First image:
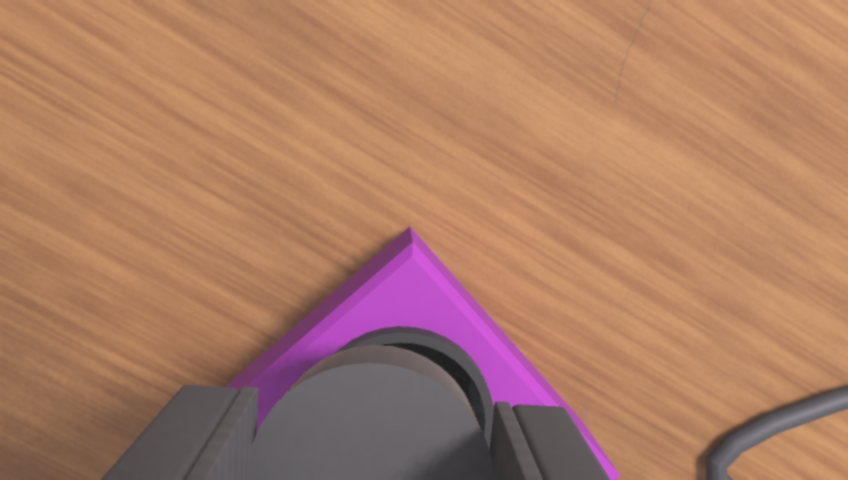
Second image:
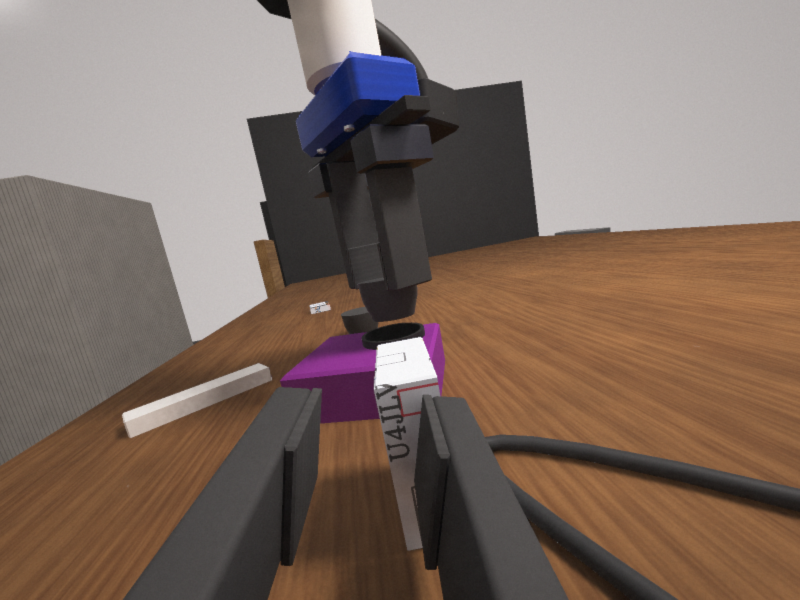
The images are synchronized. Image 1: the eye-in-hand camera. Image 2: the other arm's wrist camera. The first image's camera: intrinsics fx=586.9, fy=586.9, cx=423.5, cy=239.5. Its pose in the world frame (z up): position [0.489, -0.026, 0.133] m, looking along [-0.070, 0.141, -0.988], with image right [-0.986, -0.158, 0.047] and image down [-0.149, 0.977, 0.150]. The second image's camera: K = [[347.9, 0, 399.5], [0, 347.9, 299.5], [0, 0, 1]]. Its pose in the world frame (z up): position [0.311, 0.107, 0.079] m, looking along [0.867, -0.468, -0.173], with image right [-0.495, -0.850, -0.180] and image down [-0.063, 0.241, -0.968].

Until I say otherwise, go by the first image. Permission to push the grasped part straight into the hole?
Not yet. Swing the grasped part's back end 2° to the right, pivoting on its leading end. Shift the grasped part 3.5 mm to the right and 5.2 mm further from the camera. Then guide it straight in.

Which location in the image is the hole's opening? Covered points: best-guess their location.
[400, 424]

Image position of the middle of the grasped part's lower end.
[381, 414]

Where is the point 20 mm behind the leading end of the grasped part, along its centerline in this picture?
[371, 473]

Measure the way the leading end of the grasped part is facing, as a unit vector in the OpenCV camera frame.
[-0.01, -0.12, 0.99]

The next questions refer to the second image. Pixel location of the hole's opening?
[392, 331]

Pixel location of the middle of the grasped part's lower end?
[393, 316]

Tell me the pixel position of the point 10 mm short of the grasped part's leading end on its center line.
[390, 299]

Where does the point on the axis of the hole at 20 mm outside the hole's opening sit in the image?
[385, 296]

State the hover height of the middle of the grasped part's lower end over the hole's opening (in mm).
7.0 mm

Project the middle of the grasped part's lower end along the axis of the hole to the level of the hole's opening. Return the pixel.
[396, 328]

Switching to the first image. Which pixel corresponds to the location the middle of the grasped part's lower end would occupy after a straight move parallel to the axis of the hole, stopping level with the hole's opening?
[382, 397]

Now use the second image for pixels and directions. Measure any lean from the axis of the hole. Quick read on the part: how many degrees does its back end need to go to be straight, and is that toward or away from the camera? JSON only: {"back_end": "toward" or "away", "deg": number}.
{"back_end": "toward", "deg": 3}

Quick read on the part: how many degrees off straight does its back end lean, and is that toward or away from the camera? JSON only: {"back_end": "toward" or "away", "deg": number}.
{"back_end": "away", "deg": 3}

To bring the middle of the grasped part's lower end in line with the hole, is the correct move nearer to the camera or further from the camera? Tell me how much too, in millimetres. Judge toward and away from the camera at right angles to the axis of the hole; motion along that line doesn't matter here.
nearer, 5.8 mm
